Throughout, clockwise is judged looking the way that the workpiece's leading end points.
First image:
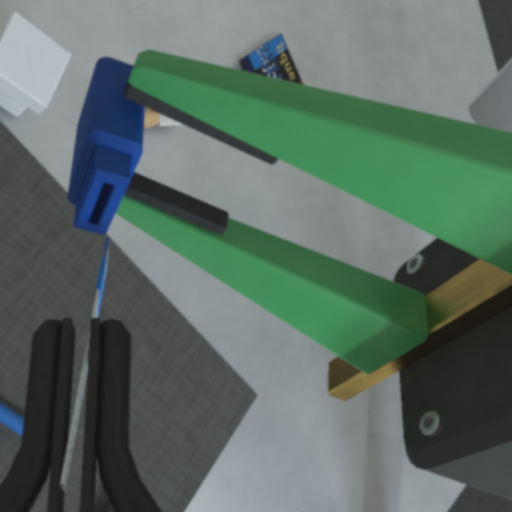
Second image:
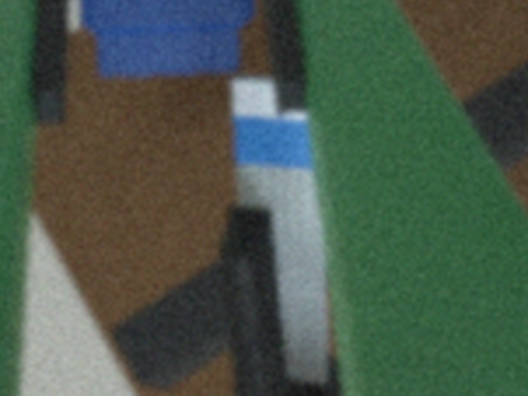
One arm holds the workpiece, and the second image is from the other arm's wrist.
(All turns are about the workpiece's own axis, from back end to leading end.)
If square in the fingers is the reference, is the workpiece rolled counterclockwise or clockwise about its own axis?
Clockwise
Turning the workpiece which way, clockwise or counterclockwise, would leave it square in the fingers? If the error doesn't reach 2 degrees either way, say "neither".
Counterclockwise
